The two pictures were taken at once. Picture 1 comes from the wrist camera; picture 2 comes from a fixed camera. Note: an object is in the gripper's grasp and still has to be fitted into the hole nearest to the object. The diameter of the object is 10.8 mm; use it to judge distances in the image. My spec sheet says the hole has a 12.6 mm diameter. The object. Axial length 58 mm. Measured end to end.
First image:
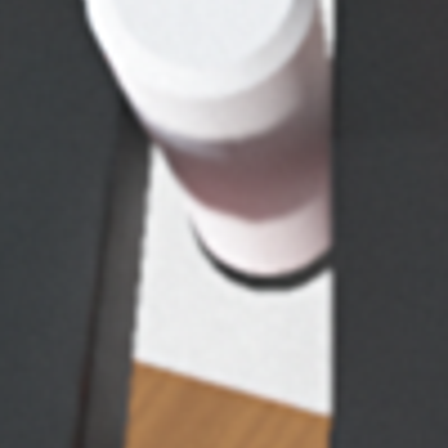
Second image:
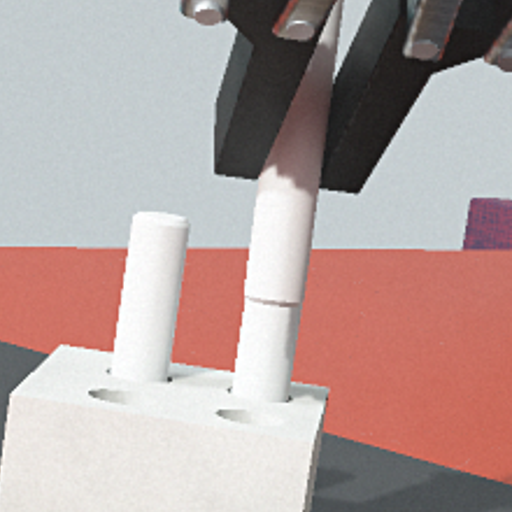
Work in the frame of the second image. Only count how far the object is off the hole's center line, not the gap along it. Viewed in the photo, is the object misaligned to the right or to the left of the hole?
Right
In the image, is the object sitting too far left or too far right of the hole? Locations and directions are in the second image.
Right
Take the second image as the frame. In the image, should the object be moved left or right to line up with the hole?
Left
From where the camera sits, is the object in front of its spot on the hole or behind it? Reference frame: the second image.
in front
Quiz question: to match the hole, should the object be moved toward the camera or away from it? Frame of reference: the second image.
Away from it
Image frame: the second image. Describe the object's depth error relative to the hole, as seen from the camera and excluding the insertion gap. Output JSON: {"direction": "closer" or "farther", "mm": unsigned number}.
{"direction": "closer", "mm": 0.8}
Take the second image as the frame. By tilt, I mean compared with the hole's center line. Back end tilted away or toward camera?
away
